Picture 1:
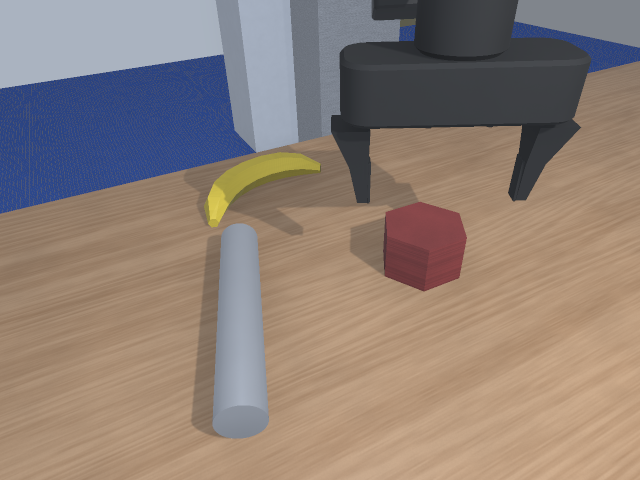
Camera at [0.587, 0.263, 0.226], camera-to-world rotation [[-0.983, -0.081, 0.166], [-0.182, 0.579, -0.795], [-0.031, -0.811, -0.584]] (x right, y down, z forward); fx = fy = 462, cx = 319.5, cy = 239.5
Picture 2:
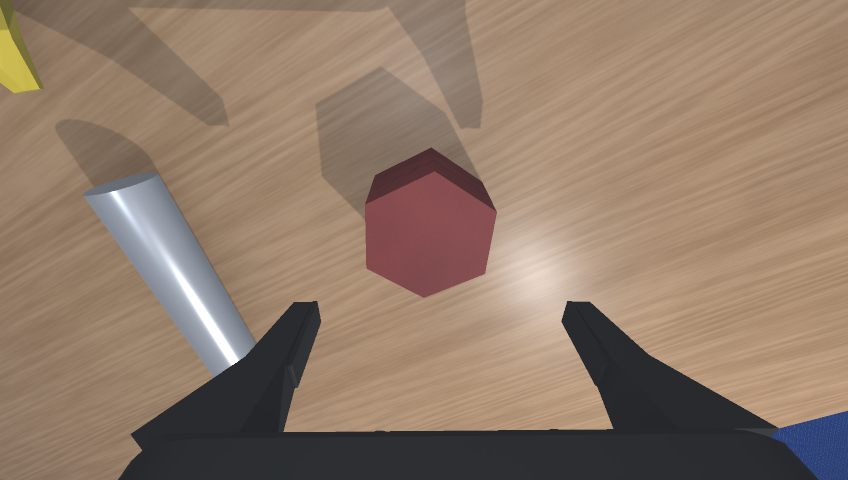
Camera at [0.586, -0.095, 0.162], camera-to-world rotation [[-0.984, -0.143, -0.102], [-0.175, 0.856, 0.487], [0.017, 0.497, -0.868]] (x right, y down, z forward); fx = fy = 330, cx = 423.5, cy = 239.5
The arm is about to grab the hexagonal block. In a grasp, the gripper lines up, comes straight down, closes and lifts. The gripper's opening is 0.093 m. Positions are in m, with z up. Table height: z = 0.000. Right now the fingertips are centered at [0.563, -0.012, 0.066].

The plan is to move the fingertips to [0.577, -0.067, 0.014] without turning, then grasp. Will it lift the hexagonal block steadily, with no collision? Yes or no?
No

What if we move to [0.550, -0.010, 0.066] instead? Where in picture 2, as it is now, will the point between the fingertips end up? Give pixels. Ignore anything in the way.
[473, 318]

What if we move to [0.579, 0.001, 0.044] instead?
[398, 294]
